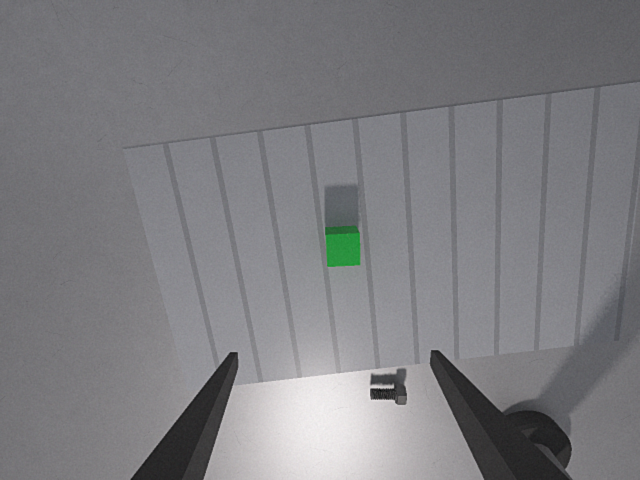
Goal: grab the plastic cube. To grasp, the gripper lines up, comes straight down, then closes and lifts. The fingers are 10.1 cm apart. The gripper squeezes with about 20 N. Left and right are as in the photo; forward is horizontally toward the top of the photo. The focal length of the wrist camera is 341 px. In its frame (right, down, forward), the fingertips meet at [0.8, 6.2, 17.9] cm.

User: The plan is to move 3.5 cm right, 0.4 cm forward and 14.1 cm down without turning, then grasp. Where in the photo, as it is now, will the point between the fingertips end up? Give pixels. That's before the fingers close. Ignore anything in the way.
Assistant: [364, 263]

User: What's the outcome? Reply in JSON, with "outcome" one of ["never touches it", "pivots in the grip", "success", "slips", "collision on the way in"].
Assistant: {"outcome": "slips"}

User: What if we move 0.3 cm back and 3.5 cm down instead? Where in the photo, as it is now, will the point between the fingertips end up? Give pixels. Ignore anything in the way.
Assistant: [331, 328]

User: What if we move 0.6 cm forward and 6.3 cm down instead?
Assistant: [329, 296]

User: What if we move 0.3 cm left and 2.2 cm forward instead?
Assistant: [329, 319]

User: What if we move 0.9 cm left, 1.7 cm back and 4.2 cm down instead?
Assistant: [316, 342]

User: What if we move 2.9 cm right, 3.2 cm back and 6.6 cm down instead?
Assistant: [368, 341]

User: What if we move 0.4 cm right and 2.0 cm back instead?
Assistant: [342, 390]

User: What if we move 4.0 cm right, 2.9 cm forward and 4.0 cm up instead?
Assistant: [443, 353]

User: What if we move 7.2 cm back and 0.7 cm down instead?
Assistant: [332, 456]
